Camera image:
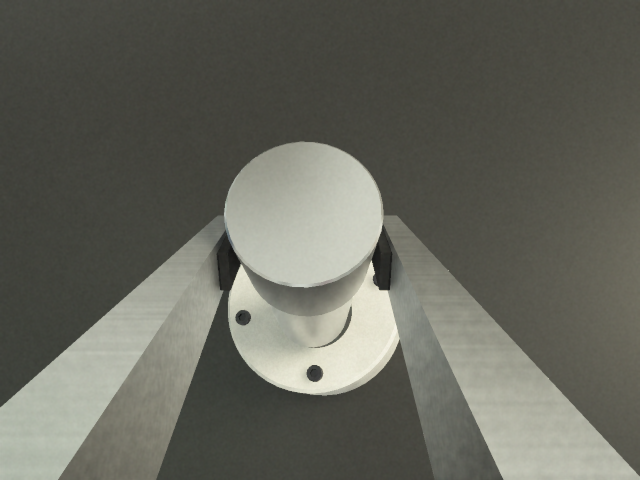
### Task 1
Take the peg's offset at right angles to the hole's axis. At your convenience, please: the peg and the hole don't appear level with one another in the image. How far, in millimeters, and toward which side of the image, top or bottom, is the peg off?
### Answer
Toward the bottom, 1 mm
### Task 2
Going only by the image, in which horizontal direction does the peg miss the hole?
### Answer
Leftward
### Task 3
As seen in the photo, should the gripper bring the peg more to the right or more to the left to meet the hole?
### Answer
It should bring it more to the right.
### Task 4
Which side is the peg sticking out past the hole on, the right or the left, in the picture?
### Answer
left
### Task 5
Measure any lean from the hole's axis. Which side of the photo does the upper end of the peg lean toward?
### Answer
The right.
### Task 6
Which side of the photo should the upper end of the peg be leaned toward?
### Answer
The left.
